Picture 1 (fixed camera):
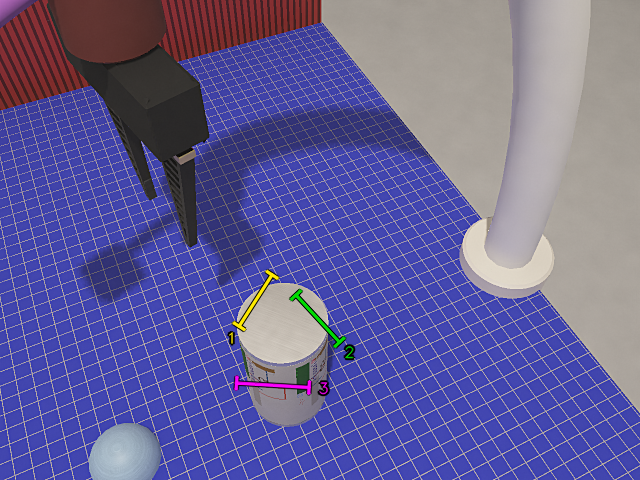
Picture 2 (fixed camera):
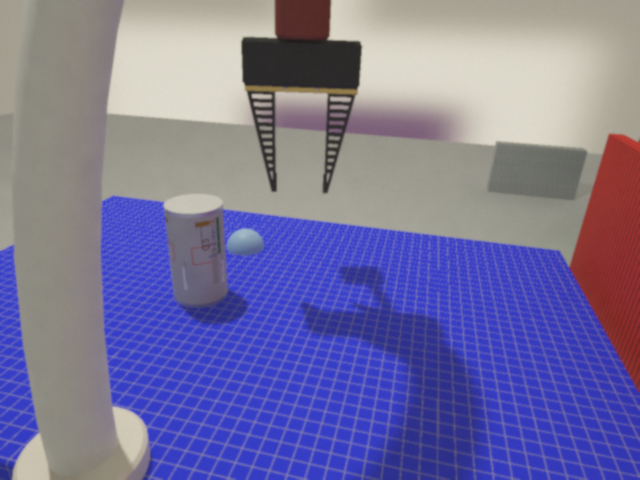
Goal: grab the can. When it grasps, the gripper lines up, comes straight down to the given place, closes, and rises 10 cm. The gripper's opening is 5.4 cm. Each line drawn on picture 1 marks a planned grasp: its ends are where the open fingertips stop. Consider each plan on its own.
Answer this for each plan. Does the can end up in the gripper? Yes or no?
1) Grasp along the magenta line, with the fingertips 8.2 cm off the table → No
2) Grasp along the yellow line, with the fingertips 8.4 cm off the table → No
